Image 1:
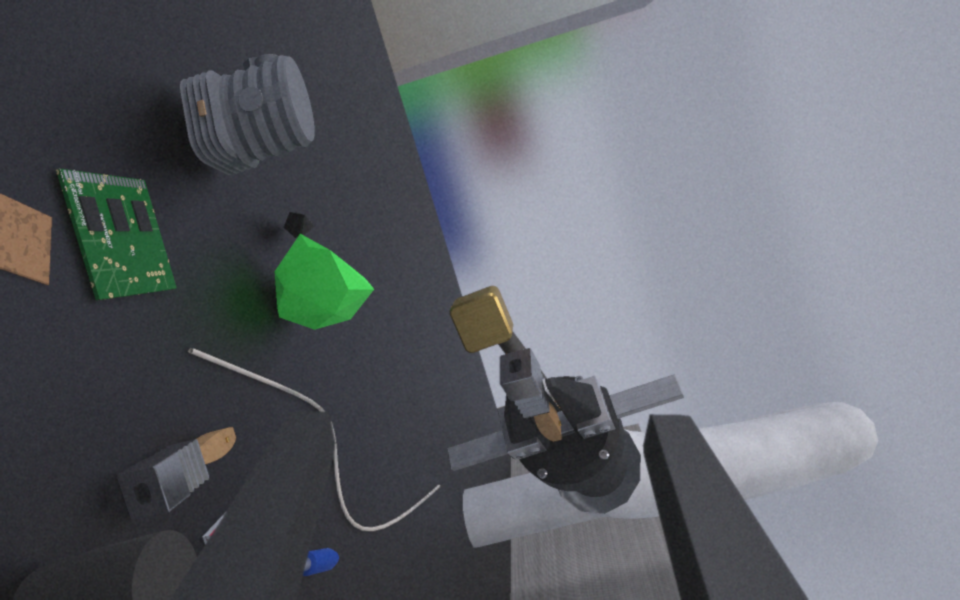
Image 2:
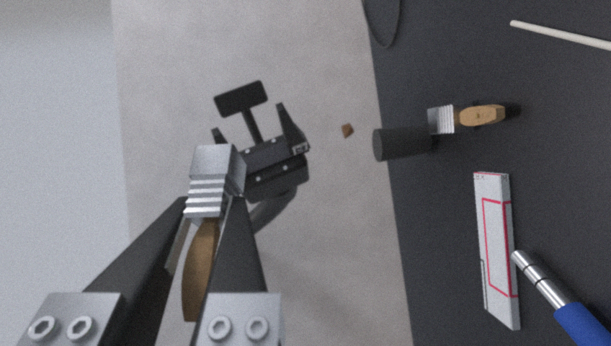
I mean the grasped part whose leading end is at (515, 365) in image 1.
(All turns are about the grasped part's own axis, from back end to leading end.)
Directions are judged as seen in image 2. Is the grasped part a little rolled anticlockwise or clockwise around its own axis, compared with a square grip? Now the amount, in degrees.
anticlockwise, 7°
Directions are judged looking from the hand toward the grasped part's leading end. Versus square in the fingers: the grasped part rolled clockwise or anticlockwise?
anticlockwise
